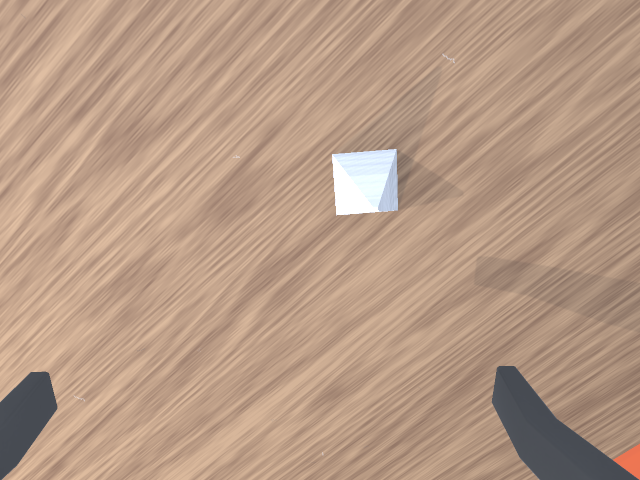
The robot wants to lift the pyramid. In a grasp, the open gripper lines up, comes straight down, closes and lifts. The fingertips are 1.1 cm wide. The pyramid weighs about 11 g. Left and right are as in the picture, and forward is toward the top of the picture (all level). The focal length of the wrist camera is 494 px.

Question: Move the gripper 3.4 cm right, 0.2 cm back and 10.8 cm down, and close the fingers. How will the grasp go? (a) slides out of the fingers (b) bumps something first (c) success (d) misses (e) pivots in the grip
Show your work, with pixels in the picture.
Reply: Open fingertips: [249, 234] and [486, 232]
Their height above the table: 1.8 cm
Way in: clear.
Between the pads: nothing. They close 0.4 cm to the side of it.
Answer: d
